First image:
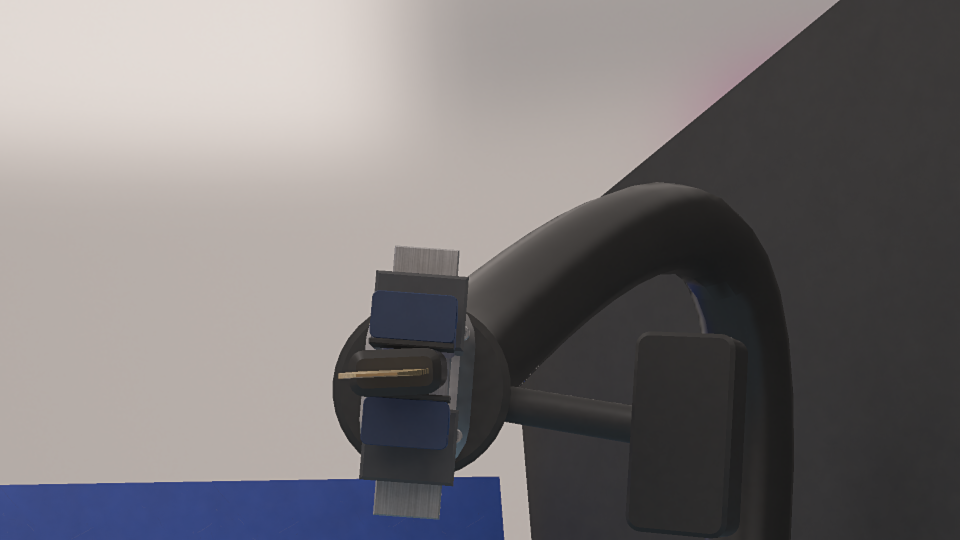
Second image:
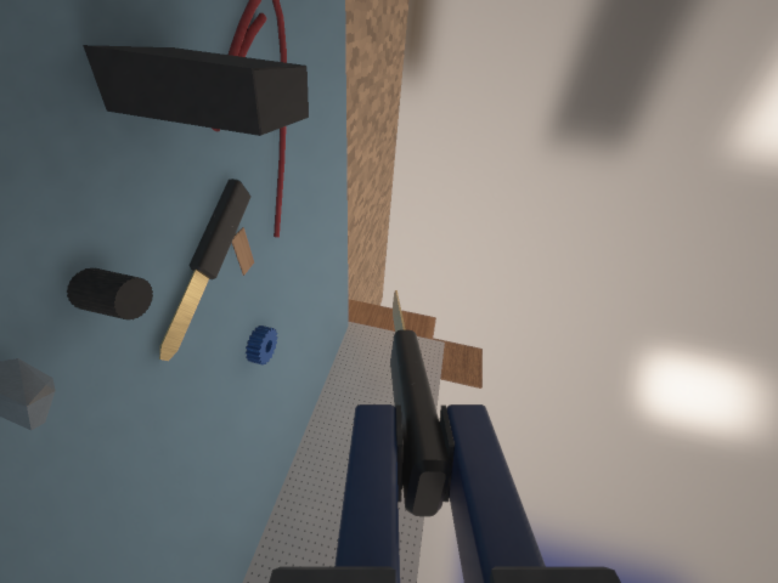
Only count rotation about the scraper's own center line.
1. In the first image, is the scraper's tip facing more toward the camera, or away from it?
toward

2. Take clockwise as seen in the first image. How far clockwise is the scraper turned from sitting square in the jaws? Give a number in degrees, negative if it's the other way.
-7
